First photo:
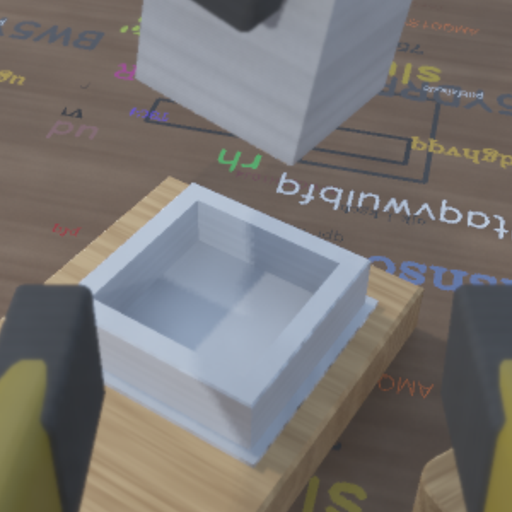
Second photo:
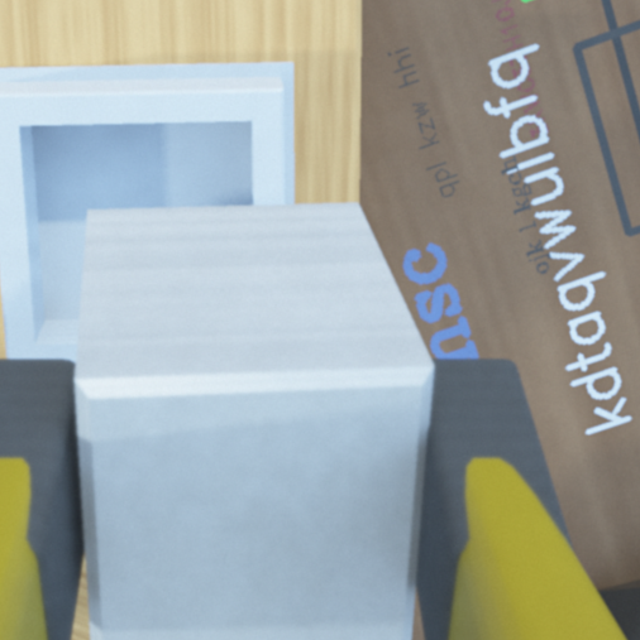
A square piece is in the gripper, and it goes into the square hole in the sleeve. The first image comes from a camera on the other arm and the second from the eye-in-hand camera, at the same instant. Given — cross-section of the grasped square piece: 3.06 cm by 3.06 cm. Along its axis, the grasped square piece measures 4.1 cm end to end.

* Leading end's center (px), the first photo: (262, 89)
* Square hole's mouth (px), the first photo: (218, 280)
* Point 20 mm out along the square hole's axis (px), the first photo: (218, 197)
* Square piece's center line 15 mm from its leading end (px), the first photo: (279, 11)
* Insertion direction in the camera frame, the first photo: [-0.04, 0.75, 0.66]
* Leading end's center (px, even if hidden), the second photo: (223, 321)
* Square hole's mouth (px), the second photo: (141, 235)
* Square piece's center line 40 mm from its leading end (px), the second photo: (255, 524)
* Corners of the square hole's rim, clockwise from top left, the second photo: (18, 125), (252, 120), (256, 339), (34, 344)
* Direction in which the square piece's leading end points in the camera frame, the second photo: [-0.09, -0.42, 0.90]
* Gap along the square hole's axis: 36.1 mm
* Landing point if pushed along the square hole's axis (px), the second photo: (223, 239)
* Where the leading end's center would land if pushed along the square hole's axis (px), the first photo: (257, 245)
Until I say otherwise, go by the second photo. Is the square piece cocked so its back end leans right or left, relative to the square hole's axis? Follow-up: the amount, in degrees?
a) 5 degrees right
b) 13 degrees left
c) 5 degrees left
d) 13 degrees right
a
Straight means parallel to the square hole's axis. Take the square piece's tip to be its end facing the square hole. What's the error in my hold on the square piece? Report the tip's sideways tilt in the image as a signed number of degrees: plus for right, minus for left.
-5°
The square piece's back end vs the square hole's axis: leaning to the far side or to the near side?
Far side
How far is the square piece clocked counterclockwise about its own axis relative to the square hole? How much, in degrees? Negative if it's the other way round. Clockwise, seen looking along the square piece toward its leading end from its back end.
-1
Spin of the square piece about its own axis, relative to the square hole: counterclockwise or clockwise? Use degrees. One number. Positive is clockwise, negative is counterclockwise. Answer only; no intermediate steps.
1
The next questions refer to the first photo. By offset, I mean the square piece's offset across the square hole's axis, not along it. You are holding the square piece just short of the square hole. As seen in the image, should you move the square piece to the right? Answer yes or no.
No
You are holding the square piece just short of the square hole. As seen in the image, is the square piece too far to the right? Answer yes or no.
Yes
